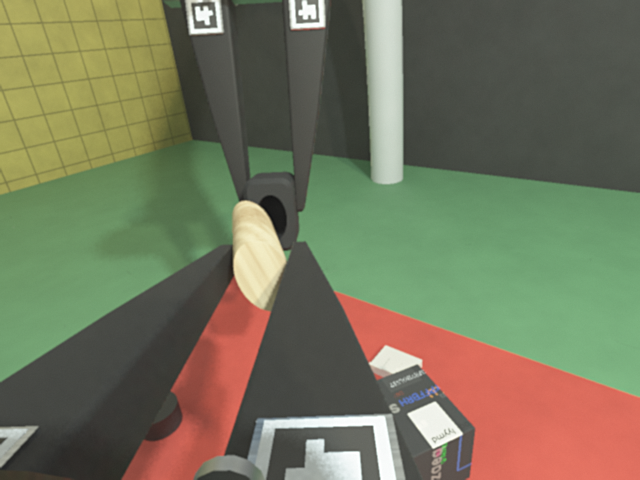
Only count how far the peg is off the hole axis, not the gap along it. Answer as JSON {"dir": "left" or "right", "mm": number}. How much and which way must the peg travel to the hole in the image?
{"dir": "right", "mm": 3.8}
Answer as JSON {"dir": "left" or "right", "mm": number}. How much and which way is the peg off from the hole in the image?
{"dir": "left", "mm": 3.8}
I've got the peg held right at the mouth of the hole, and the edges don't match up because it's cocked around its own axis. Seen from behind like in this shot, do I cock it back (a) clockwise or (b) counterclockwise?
a
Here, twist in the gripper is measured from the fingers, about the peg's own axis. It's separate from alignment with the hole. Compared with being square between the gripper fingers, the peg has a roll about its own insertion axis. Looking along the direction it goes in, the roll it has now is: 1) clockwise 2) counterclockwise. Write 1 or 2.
2
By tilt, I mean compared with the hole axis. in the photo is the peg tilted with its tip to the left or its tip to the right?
left
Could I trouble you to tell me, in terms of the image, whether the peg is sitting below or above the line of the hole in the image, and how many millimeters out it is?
Above, 4.2 mm
